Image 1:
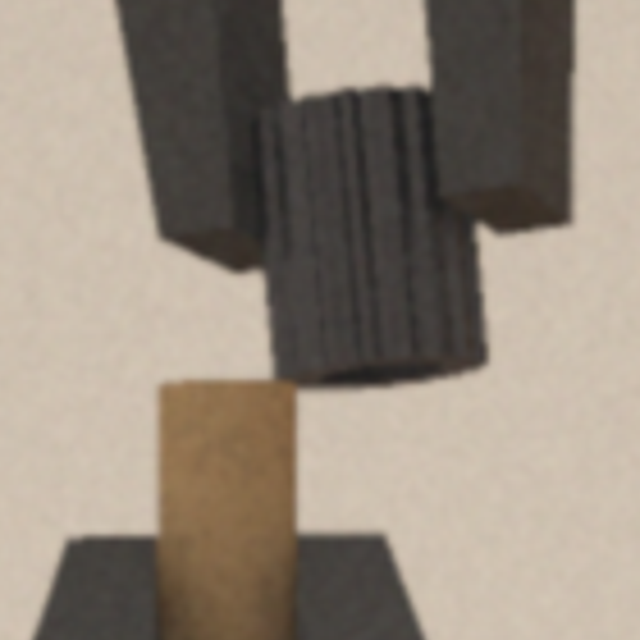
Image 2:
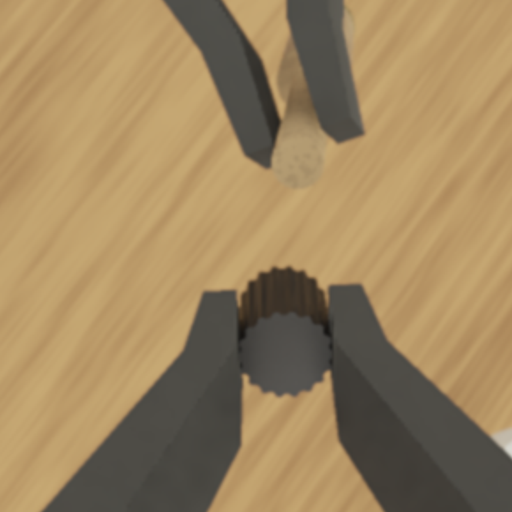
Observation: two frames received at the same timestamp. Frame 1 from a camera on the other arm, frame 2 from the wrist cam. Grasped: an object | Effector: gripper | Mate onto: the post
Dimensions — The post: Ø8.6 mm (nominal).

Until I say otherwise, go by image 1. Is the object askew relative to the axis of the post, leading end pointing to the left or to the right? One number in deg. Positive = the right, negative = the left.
5
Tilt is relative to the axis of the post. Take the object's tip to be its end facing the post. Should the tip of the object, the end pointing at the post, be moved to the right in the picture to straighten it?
No
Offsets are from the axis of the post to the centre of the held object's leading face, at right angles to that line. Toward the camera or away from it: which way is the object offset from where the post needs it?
Away
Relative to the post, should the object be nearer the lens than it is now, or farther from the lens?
Nearer
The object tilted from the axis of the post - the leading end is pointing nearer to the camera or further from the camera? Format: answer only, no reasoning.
Nearer
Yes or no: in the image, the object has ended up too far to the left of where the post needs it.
No
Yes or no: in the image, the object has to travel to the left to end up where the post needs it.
Yes
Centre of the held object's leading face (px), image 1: (381, 373)
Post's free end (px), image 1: (226, 385)
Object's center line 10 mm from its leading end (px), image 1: (368, 229)
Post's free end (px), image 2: (297, 163)
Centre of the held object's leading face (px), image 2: (283, 306)
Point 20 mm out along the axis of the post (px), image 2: (290, 204)
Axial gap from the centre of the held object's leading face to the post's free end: 3.0 mm
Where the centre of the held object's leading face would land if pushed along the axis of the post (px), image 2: (284, 299)
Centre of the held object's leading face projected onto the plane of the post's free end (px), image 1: (381, 416)
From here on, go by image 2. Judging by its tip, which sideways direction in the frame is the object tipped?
Left
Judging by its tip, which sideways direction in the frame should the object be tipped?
Right
